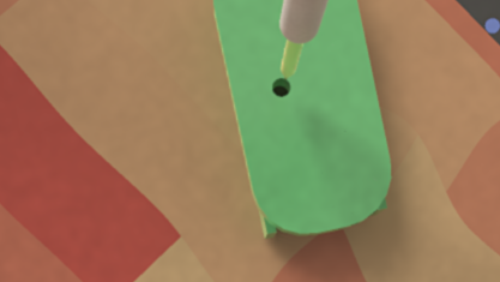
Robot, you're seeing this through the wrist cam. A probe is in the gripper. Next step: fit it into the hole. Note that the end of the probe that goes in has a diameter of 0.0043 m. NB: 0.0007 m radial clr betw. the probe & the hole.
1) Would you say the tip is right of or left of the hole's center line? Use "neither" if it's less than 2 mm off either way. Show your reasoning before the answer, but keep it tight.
Tip at [285, 78], hole at [281, 87]
Gap along the axis ≈ 7.6 mm
Pushed straight in, it lands at [283, 87]
Its miss has a component of 2.4 px right
Scale that way ≈ 3.31 px/mm
Offset = 2.4 / 3.31 = 0.7 mm
Answer: neither
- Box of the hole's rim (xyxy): [271, 78, 290, 97]
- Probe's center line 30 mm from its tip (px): [299, 26]
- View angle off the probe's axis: 23°
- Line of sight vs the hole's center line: 21°
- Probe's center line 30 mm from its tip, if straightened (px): [297, 29]
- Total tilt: 2°
